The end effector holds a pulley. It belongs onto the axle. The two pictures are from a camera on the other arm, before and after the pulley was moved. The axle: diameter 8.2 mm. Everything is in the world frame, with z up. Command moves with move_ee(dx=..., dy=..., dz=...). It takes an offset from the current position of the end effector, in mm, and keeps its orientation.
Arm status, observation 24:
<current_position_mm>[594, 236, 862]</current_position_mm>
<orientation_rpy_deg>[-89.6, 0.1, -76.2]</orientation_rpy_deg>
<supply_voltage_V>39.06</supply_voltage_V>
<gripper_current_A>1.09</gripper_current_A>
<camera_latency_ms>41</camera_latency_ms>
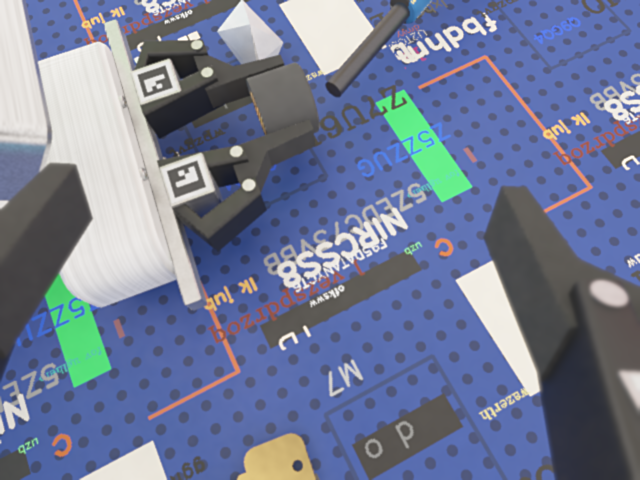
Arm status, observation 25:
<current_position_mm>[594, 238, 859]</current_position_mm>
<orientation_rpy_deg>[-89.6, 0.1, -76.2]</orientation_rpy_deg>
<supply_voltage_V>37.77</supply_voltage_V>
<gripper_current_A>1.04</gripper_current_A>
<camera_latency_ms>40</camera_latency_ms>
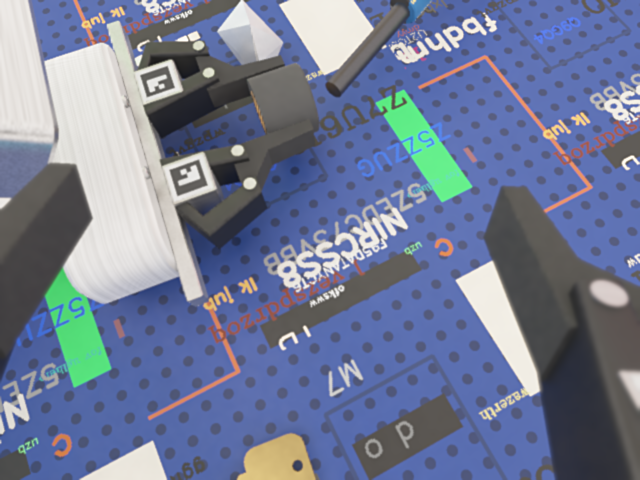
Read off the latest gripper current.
1.04 A

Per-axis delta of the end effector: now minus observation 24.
[0, 2, -3]

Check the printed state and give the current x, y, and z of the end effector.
[594, 238, 859]
